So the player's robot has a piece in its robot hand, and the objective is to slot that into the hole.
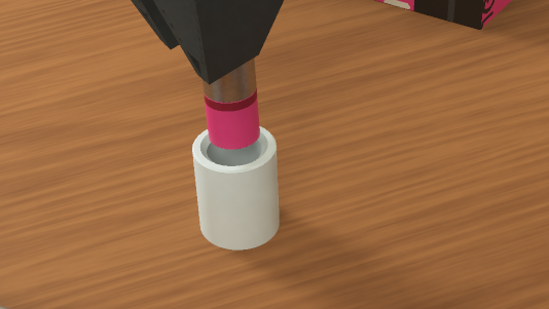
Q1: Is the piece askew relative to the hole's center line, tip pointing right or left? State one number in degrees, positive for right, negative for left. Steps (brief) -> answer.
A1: Tip at (234, 135)
10 mm back along its center line: (230, 94)
If it were straight, that would be at (231, 95)
The difference has a component of 1.0 px left
At about 5.08 px/mm, that's 1.0 / 5.08 = 0.2 mm
Its top leans asin(0.2 / 10) = 1° that way, so its tip points right
=> 1
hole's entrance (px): (233, 145)
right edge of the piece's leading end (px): (259, 133)
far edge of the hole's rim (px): (232, 128)
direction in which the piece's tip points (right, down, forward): [0.12, 0.82, 0.56]
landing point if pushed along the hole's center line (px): (234, 143)
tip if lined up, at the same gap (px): (233, 137)
